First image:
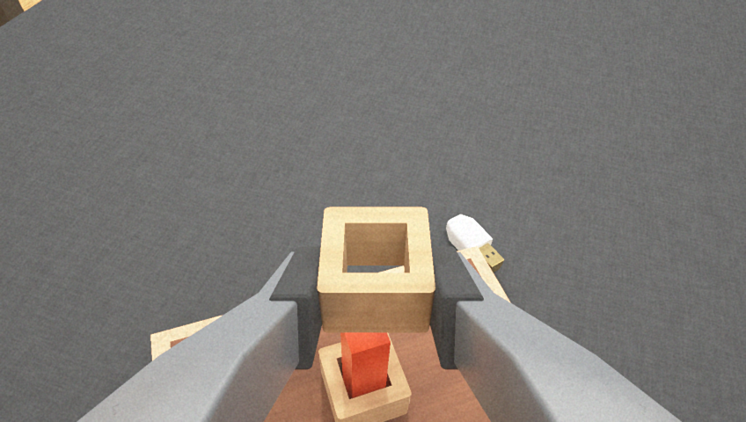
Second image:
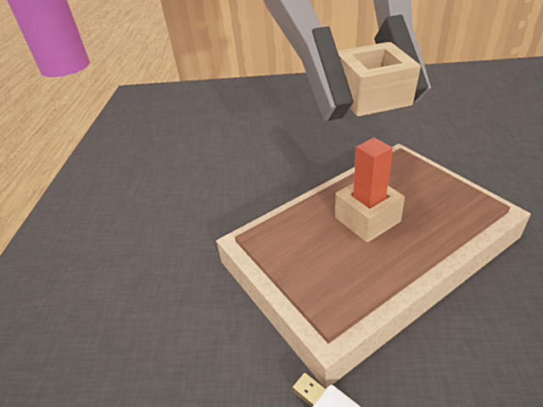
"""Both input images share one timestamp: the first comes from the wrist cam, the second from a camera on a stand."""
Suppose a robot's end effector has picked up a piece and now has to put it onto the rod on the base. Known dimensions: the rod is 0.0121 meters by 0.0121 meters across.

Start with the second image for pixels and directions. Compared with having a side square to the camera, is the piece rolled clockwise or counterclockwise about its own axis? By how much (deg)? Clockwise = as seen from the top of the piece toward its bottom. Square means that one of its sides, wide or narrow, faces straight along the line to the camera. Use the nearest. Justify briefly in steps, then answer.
Across its bottom, its midline runs from [344, 101] to [398, 91]
Square to the camera, that would run from [342, 94] to [402, 98]
So it's rolled about 30° counterclockwise
=> Counterclockwise, 30°

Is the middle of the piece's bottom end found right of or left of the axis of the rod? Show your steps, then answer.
Bottom at [371, 96], rod at [374, 147]
Gap along the axis ≈ 26.0 mm
Pushed straight on, it lands at [367, 146]
Its miss has a component of 6.7 px left
Scale that way ≈ 2.15 px/mm
Offset = 6.7 / 2.15 = 3.1 mm
=> Left

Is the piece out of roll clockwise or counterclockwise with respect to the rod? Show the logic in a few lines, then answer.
Across its bottom, its midline runs from [344, 101] to [398, 91]
Matched to the rod, that would run from [349, 106] to [392, 87]
So it's rolled about 19° clockwise
=> Clockwise

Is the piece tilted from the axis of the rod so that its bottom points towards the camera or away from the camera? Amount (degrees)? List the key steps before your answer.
Bottom at [371, 96]
10 mm back along its center line: [374, 75]
If it were straight, that would be at [373, 74]
The difference has a component of 0.3 px towards the camera
At about 1.03 px/mm, that's 0.3 / 1.03 = 0.3 mm
Its top leans asin(0.3 / 10) = 2° that way, so its bottom points away from the camera
=> Away, 2°

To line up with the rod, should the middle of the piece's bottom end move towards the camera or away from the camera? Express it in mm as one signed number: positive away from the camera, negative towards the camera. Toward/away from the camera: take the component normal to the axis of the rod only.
-0.4

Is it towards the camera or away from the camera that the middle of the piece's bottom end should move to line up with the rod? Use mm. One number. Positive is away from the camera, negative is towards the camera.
-0.4

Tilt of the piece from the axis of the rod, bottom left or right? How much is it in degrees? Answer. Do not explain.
Left, 3°
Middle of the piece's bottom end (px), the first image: [375, 289]
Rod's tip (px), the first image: [364, 330]
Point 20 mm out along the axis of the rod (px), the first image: [365, 294]
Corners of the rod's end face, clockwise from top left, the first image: [339, 318], [377, 307], [390, 342], [351, 354]
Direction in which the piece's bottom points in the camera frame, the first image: [0.00, 0.69, 0.72]
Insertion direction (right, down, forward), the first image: [-0.02, 0.65, 0.76]
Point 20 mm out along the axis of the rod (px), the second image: [377, 109]
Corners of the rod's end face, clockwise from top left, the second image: [355, 146], [374, 137], [392, 147], [374, 157]
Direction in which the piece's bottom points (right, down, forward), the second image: [0.05, 0.72, 0.69]
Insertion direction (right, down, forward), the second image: [0.09, 0.75, 0.66]
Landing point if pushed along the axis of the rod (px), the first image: [373, 336]
